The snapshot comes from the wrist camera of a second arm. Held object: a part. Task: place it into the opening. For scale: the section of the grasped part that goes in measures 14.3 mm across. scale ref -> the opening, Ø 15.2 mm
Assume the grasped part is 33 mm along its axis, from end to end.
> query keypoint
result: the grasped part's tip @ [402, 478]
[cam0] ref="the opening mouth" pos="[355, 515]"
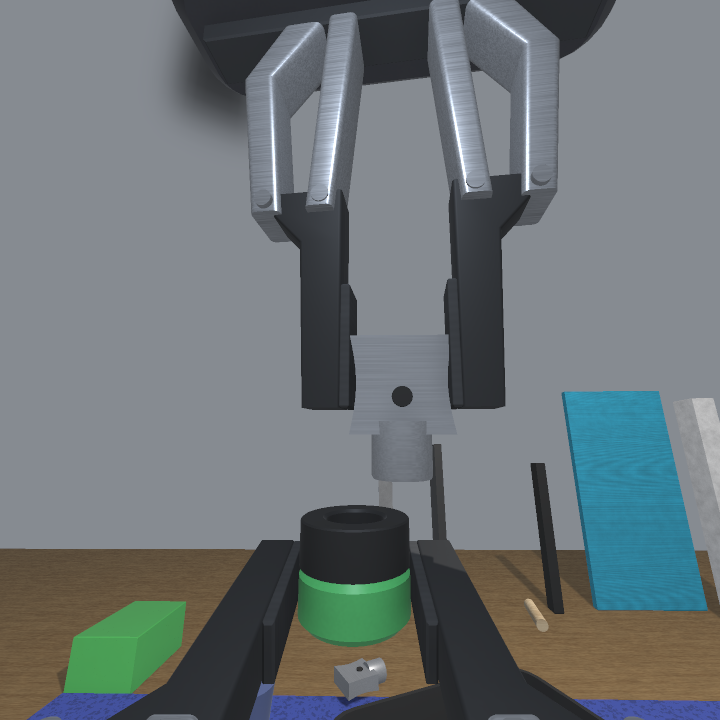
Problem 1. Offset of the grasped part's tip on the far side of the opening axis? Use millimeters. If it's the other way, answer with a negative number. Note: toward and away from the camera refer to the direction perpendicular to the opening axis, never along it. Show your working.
Tip at [402, 478], opening at [355, 515]
Gap along the axis ≈ 11.1 mm
Pushed straight in, it lands at [403, 528]
Its miss has a component of 12.5 px toward the camera
Scale that way ≈ 1.03 px/mm
Offset = 12.5 / 1.03 = 12.1 mm
Answer: -12.1

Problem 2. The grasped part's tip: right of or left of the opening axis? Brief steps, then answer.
Tip at [402, 478], opening at [355, 515]
Gap along the axis ≈ 11.1 mm
Pushed straight in, it lands at [403, 528]
Its miss has a component of 47.7 px right
Scale that way ≈ 4.08 px/mm
Offset = 47.7 / 4.08 = 11.7 mm
Answer: Right

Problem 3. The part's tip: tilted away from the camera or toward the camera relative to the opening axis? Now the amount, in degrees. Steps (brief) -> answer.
Tip at [402, 478]
30 mm back along its center line: [400, 352]
If it were straight, that would be at [400, 352]
The difference has a component of 0.0 px away from the camera
At about 0.87 px/mm, that's 0.0 / 0.87 = 0.0 mm
Its rear end leans asin(0.0 / 30) = 0° that way
Answer: 0°
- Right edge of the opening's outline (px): [384, 515]
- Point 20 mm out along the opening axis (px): [355, 437]
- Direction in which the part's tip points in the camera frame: [0.00, 0.98, -0.19]
